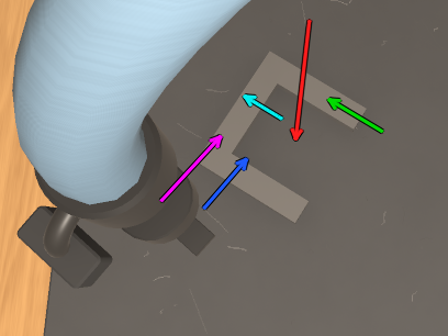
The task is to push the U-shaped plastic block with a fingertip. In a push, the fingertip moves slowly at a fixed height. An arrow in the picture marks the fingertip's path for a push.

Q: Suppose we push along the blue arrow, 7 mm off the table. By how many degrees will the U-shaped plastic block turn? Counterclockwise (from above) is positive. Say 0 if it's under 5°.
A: 0
